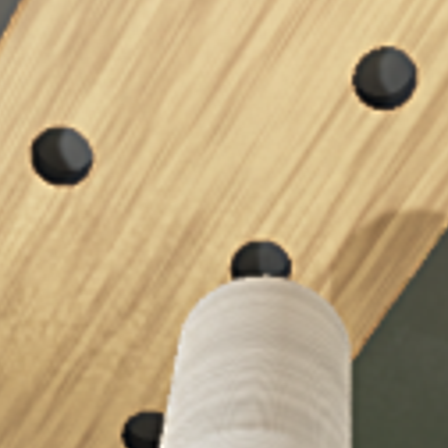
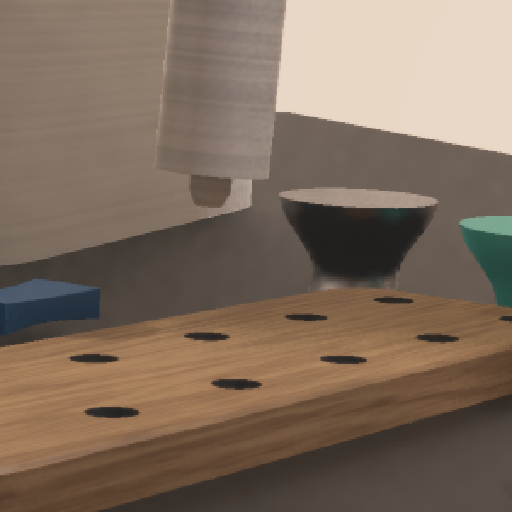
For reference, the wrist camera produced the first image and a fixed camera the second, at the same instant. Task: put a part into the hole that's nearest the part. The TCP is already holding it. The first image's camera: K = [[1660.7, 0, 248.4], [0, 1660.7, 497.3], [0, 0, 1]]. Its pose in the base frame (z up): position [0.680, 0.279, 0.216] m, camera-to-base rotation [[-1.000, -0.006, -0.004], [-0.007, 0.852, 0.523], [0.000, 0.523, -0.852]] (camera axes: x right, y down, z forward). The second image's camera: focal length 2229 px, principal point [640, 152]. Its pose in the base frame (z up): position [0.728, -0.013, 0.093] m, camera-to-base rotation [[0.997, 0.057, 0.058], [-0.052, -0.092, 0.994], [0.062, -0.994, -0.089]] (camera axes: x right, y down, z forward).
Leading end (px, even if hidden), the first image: [266, 329]
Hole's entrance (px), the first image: [260, 268]
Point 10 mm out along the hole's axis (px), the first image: [261, 302]
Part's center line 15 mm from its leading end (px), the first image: [260, 396]
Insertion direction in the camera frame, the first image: [0.00, -0.52, 0.85]
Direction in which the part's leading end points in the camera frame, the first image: [0.05, -0.55, 0.83]
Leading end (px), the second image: [208, 205]
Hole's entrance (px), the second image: [207, 336]
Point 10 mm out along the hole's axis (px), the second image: [209, 278]
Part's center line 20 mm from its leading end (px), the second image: [220, 87]
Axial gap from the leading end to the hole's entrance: 2.26 cm
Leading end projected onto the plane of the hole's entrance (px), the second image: [202, 339]
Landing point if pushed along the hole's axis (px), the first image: [264, 250]
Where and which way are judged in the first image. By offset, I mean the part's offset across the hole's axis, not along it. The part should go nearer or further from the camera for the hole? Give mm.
Further, 2.4 mm.
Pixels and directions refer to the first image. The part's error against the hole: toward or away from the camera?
Toward
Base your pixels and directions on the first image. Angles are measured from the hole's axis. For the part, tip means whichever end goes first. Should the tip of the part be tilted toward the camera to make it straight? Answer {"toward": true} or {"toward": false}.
{"toward": false}
